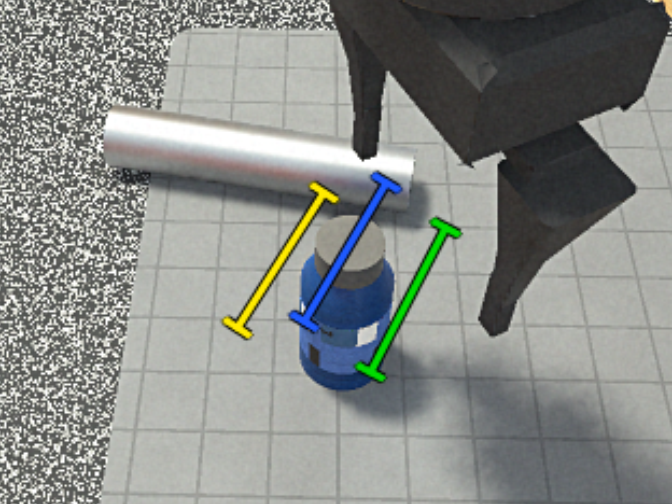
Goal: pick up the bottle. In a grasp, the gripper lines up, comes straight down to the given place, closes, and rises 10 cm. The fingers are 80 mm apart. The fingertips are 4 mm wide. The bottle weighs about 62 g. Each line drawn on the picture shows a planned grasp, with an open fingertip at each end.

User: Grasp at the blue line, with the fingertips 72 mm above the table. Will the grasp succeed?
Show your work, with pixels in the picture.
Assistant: Open fingertips: [304, 321] and [386, 182]
Way in: clear.
The fingers overlap it by 11 mm from their tips.
Width at the pads: 28 mm
Once gripped, the pads press on it head-on.
Weight: about 62 g
Center of mass: [345, 307], 3 mm horizontally from the middle of where it's gripped
The pads can hold that.
Answer: Yes
